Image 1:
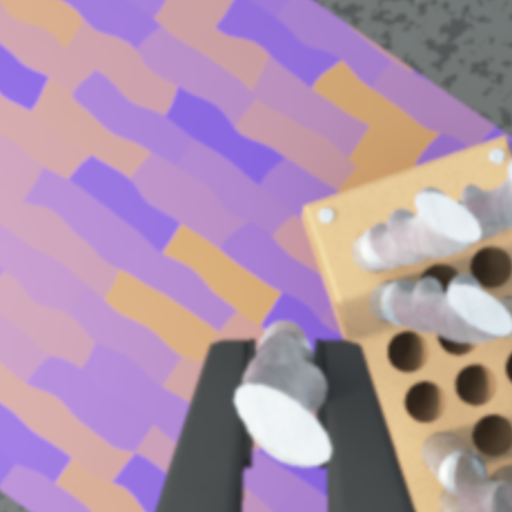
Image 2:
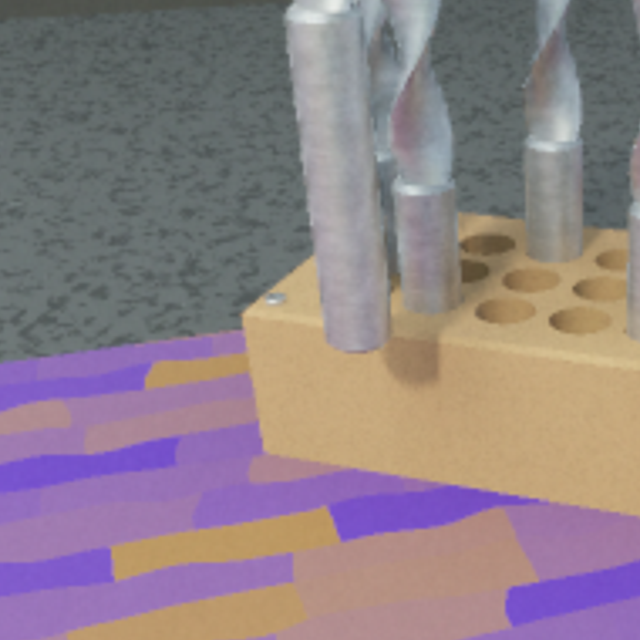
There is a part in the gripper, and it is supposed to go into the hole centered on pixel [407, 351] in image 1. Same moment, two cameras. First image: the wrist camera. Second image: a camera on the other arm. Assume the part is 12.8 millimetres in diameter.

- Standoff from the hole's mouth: 7.1 mm
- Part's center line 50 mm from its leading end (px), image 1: (284, 355)
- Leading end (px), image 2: (360, 341)
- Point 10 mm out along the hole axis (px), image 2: (503, 266)
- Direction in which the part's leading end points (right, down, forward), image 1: [0.03, 0.00, 1.00]

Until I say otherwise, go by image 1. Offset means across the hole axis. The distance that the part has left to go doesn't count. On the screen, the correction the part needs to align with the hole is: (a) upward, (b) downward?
(b) downward

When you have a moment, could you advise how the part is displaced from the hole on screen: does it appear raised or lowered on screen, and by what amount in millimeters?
Raised, 3.8 mm
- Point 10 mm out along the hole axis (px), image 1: (413, 354)
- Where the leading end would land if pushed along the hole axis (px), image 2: (363, 374)
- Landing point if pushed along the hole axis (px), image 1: (284, 339)
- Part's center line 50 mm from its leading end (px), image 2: (330, 71)
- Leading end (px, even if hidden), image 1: (284, 341)
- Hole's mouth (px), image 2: (505, 310)

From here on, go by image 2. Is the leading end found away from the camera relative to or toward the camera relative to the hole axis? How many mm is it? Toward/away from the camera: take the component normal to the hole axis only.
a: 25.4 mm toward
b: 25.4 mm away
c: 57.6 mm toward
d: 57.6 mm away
a

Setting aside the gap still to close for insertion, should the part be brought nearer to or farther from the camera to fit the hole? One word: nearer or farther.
farther

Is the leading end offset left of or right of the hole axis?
Left

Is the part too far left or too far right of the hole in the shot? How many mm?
Left, 29.3 mm
